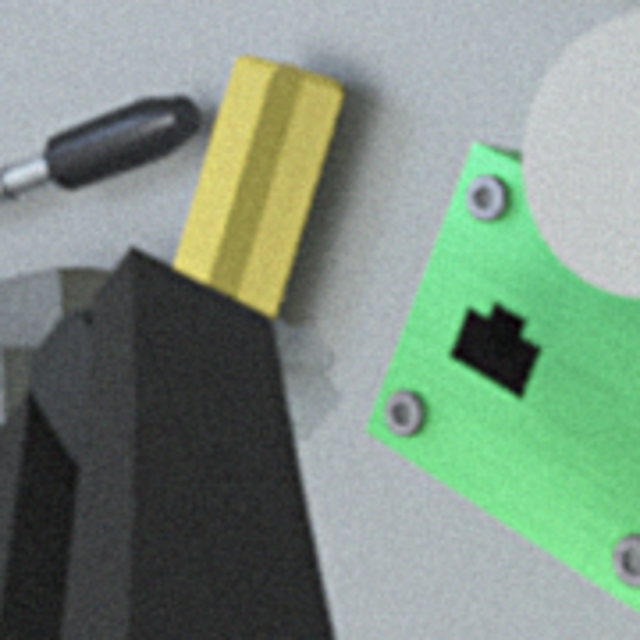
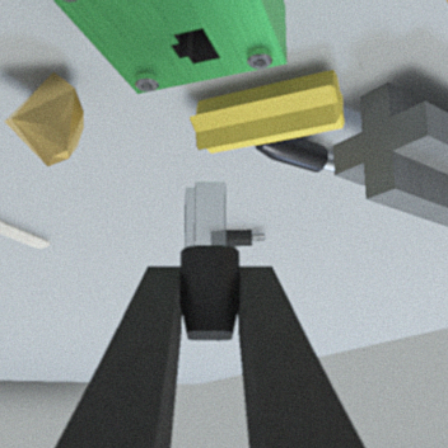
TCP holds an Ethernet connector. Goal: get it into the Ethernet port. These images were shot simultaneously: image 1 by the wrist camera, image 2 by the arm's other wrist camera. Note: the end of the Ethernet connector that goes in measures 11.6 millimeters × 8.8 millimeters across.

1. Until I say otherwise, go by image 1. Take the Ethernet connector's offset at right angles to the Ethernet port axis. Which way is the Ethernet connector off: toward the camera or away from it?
Away from the camera, 2 mm.
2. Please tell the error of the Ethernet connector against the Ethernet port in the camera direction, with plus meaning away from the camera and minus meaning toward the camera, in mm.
+2 mm
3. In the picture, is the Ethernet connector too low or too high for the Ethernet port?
It's too low in the picture.
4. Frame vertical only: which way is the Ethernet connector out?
Toward the bottom
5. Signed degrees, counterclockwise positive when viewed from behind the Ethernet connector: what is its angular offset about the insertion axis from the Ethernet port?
-20
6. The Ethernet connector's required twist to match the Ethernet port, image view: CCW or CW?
CCW
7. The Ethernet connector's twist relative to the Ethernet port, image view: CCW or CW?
CW
